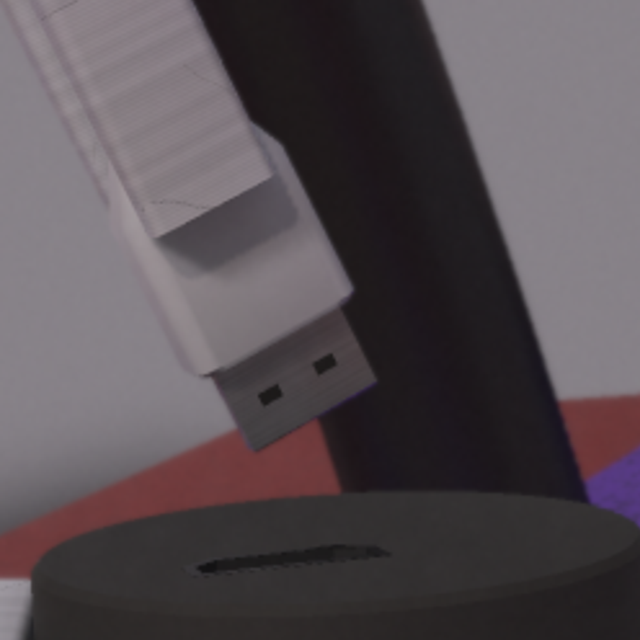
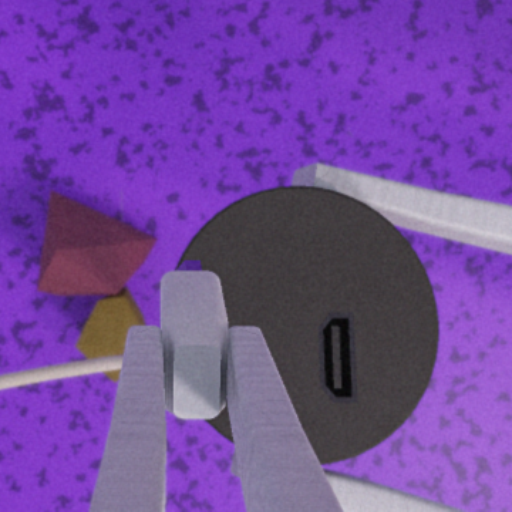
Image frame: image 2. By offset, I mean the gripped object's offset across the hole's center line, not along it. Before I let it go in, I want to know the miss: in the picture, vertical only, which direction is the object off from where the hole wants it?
Up
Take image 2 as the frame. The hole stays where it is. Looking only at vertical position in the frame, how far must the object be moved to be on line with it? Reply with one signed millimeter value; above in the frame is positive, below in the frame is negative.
-11.2 mm
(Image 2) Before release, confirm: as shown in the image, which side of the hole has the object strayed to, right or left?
Left
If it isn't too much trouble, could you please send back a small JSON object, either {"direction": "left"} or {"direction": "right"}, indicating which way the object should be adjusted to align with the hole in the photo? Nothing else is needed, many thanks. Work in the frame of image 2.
{"direction": "right"}
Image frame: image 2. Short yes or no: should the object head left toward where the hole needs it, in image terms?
No
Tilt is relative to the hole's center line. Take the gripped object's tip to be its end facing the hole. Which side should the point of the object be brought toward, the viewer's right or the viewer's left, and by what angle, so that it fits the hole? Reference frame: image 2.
The viewer's right, 2°
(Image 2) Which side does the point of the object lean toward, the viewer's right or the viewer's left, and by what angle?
The viewer's left, 2°
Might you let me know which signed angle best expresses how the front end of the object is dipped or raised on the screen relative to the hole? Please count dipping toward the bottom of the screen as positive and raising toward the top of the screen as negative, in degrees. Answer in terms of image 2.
-24°
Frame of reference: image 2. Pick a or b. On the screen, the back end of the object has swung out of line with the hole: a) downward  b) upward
a
